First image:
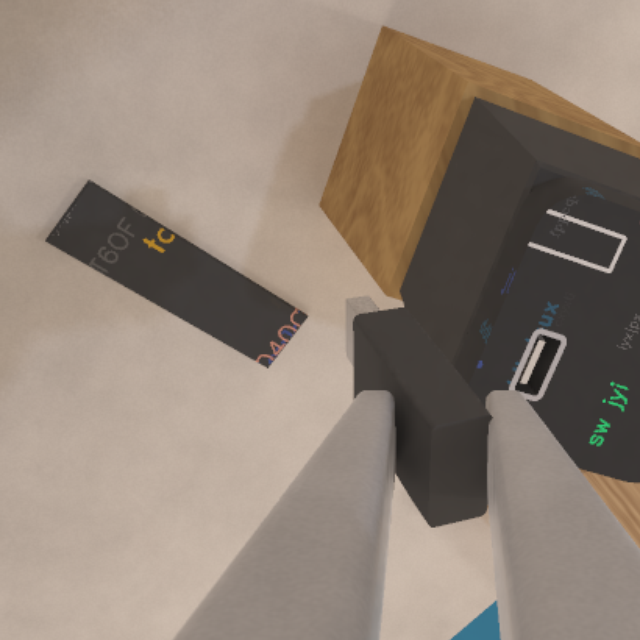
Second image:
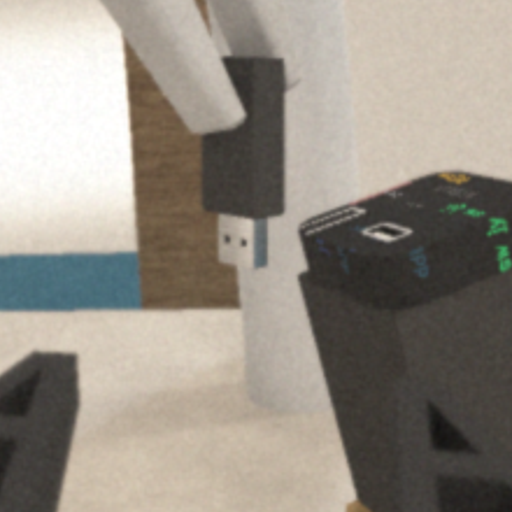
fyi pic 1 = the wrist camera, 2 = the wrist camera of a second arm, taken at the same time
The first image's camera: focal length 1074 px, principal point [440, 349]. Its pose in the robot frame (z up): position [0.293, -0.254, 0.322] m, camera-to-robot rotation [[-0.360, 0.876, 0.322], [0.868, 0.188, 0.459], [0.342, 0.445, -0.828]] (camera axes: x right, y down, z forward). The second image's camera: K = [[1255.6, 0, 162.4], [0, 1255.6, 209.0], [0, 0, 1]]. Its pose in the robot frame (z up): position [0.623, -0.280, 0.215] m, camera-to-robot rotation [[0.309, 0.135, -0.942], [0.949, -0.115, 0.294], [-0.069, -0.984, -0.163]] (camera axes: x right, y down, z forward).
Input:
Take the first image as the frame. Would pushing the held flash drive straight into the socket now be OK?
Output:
No. Tilt the held flash drive's back end 11 degrees left and 11 degrees towards the camera, pivoting on its tip. Roll it 21 degrees clockwise, as seen from its back end. Shift the held flash drive 28.8 mm right and 23.9 mm away from the camera. Then slide it straight in.
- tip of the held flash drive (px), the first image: [357, 325]
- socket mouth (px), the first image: [537, 365]
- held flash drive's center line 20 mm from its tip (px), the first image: [395, 380]
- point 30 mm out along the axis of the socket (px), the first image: [578, 437]
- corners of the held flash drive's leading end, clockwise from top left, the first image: [345, 298], [369, 294], [369, 352], [345, 356]
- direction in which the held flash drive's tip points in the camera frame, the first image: [-0.38, -0.47, 0.80]
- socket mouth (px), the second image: [386, 232]
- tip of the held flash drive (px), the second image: [242, 264]
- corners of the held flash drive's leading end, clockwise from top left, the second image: [218, 261], [232, 258], [268, 266], [253, 269]
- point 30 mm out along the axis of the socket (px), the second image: [356, 113]
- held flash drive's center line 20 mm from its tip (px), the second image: [242, 178]
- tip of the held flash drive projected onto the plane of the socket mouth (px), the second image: [249, 286]
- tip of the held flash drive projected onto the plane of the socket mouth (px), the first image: [355, 314]
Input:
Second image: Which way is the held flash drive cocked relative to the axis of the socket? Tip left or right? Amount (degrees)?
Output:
15 degrees left
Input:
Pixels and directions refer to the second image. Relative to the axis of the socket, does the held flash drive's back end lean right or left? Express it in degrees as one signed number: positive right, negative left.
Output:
15
